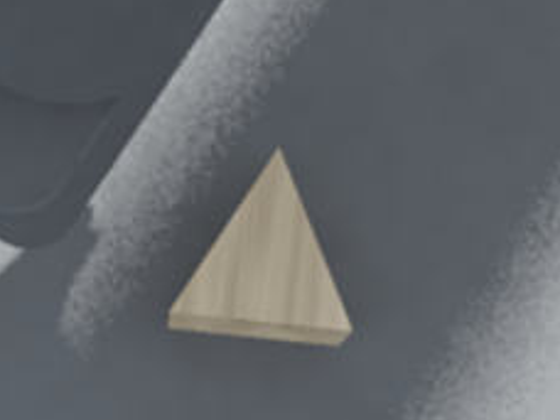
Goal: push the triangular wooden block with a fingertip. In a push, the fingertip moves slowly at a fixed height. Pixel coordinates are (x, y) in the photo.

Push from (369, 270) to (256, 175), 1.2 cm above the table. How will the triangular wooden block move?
It slides, and turns counterclockwise by about 20° (seen from above).
